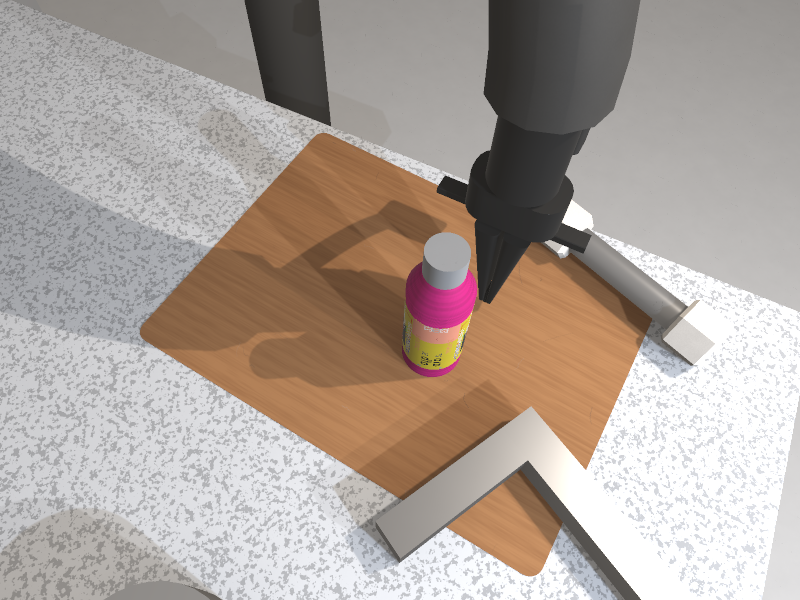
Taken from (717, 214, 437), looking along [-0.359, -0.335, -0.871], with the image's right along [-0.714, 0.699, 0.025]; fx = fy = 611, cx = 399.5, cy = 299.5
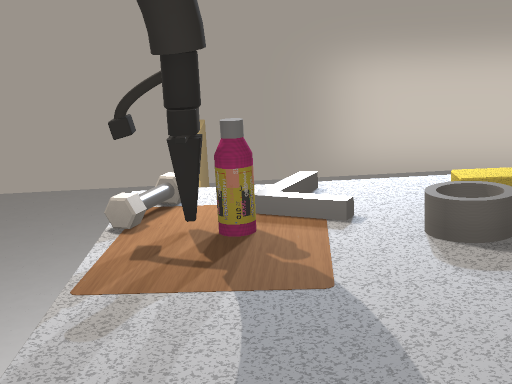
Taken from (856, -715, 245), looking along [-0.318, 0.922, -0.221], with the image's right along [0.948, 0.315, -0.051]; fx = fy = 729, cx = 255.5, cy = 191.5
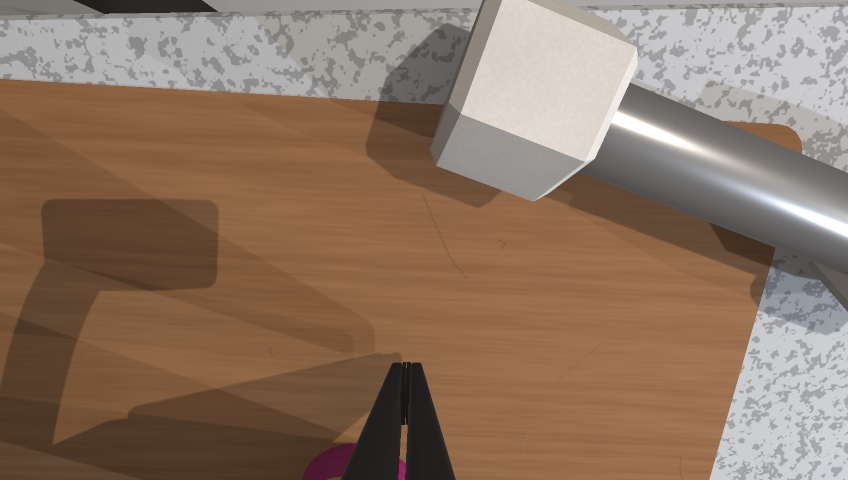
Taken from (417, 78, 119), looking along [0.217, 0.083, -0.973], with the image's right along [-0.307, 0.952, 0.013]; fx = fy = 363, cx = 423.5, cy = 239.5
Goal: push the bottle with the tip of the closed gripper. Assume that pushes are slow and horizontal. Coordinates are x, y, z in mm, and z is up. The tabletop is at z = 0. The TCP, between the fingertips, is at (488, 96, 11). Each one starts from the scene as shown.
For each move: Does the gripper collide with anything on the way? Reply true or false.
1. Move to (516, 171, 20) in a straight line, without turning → false
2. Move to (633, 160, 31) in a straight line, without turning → true
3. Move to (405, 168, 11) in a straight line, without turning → true
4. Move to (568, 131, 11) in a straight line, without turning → true
